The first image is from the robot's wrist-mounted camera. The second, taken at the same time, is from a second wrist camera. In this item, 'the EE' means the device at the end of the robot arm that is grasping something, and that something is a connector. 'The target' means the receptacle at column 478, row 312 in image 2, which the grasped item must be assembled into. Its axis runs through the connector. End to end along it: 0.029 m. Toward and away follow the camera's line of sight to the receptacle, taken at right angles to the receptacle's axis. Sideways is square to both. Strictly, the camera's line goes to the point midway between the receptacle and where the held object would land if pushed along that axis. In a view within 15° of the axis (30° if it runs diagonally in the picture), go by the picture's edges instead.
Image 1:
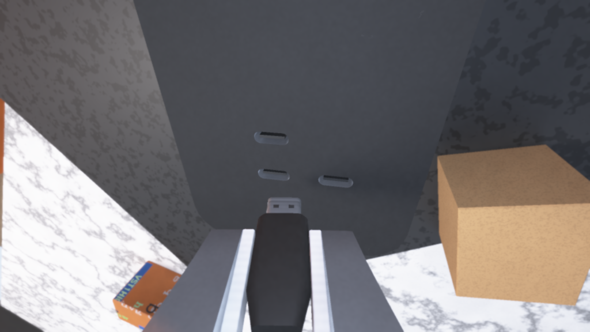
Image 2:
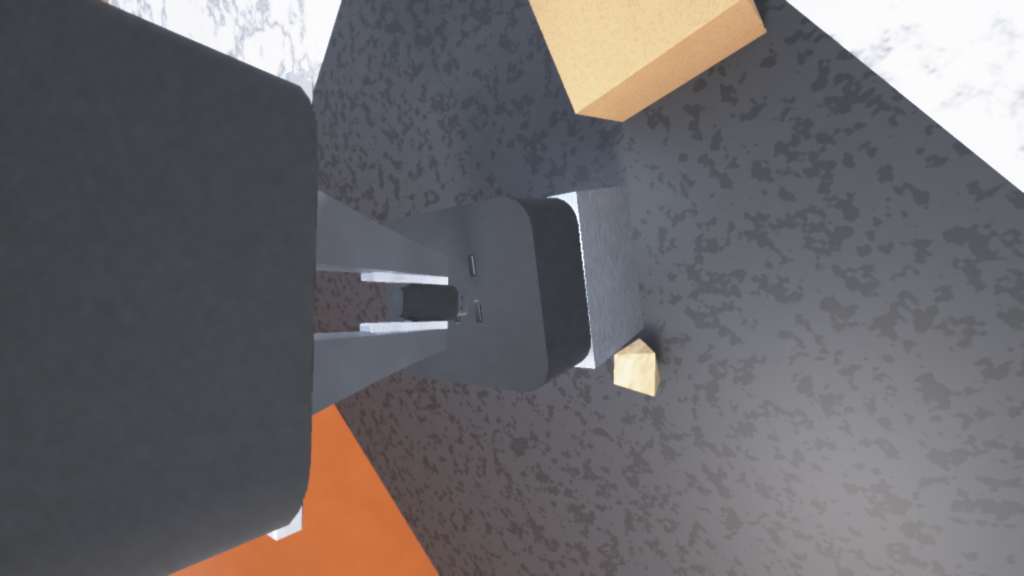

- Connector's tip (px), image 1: (284, 200)
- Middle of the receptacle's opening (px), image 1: (273, 174)
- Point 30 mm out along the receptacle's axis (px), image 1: (228, 268)
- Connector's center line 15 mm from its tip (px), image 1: (281, 251)
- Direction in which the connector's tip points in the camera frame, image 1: [0.01, -0.58, 0.81]
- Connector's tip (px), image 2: (465, 303)
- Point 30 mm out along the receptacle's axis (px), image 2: (413, 332)
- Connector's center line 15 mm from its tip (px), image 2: (434, 302)
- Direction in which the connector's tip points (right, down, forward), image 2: [0.57, 0.03, 0.82]
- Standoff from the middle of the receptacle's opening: 8 mm
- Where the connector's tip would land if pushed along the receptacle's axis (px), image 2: (480, 298)
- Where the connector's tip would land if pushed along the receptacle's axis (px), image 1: (291, 182)

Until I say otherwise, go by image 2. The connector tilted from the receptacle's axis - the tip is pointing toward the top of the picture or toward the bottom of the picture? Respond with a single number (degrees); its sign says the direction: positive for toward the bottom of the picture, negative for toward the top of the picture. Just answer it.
+10

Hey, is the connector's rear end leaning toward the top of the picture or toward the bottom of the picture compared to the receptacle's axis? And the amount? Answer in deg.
10° up

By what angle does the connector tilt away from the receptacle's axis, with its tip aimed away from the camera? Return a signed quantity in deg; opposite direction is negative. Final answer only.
+5

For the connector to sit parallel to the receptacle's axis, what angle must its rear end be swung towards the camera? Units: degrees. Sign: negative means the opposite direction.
-5

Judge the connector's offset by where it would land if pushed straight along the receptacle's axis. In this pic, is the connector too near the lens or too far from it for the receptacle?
Too near

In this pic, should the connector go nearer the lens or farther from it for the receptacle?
Farther

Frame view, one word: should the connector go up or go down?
down

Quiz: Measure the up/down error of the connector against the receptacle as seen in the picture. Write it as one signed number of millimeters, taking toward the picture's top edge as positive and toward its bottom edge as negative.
+4 mm
